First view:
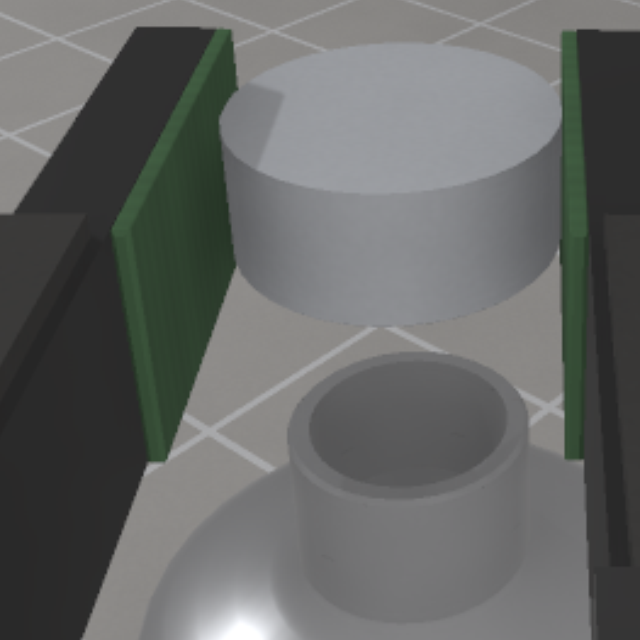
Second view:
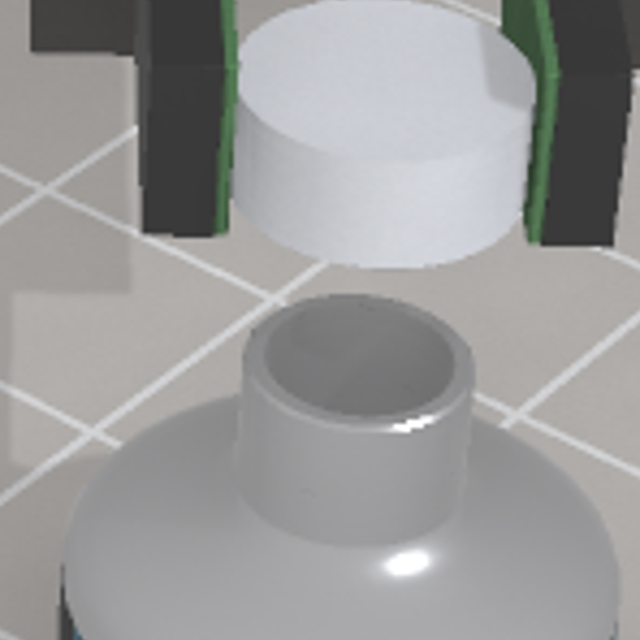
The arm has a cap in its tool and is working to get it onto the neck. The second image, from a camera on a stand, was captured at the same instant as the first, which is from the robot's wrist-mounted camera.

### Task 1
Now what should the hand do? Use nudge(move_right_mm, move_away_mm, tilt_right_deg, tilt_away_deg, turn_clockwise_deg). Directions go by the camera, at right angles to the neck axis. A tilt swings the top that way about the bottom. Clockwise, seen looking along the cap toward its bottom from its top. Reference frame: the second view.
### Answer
nudge(0.0, 0.0, 0, 0, 0)
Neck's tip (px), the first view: (409, 420)
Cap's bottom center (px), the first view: (399, 235)
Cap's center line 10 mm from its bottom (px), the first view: (394, 138)
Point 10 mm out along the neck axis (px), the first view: (404, 337)
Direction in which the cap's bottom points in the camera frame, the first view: [-0.02, 0.88, 0.47]
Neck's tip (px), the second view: (359, 358)
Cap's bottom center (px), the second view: (375, 185)
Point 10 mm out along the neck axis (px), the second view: (366, 279)
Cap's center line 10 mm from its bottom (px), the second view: (382, 101)
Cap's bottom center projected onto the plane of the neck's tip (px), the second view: (359, 358)
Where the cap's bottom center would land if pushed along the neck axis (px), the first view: (409, 420)
